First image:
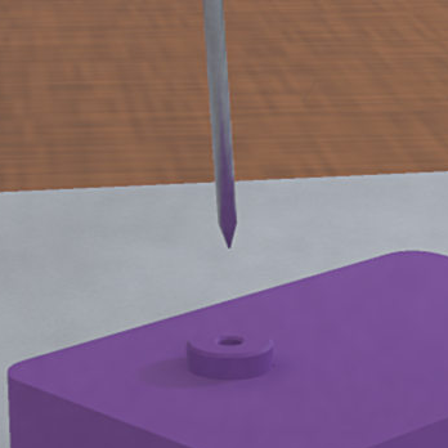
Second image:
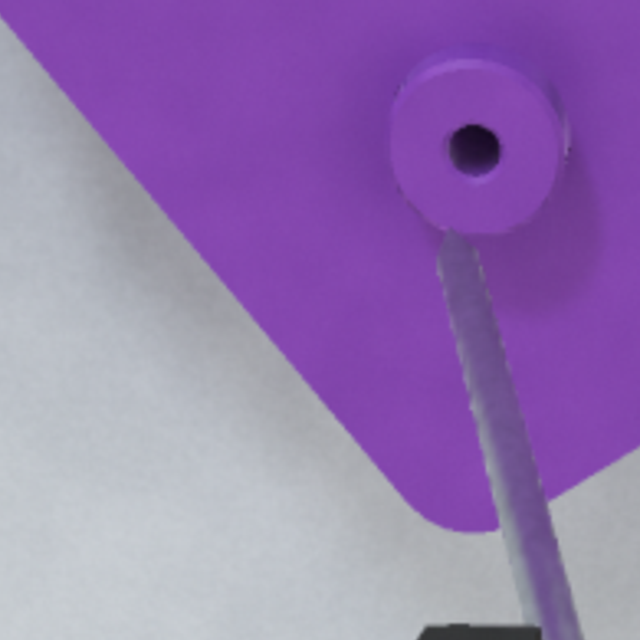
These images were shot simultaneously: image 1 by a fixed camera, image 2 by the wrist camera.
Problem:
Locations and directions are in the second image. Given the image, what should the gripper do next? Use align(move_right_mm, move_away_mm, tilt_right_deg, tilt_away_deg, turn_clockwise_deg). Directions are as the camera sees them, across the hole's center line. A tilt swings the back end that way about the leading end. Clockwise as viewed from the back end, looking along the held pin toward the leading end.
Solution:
align(0.0, -0.1, -15, -1, 0)
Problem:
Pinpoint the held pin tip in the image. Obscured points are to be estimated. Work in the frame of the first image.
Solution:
[229, 247]
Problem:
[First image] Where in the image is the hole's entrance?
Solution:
[229, 340]
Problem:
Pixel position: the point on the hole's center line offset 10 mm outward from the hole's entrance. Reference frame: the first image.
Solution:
[229, 258]
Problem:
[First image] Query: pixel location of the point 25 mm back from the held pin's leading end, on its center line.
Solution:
[215, 47]
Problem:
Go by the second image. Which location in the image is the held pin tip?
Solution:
[450, 230]
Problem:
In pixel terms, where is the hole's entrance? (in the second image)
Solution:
[473, 152]
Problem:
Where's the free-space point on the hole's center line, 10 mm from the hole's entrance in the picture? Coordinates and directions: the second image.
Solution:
[452, 220]
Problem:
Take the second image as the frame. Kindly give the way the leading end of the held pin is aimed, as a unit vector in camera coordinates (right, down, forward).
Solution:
[-0.17, -0.66, 0.73]
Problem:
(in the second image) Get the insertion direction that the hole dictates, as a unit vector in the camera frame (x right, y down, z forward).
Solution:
[0.07, -0.59, 0.81]
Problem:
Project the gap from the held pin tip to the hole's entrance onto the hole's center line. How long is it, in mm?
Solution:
11.3 mm
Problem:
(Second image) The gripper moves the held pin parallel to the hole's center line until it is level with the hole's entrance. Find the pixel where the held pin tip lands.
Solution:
[473, 153]
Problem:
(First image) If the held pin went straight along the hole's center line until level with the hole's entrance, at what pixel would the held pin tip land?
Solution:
[229, 340]
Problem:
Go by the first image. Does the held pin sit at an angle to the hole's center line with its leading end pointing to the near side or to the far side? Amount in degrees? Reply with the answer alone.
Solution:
Far side, 14 degrees
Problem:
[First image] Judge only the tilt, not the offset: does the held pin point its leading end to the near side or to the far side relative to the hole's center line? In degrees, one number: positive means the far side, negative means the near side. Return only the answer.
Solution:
14
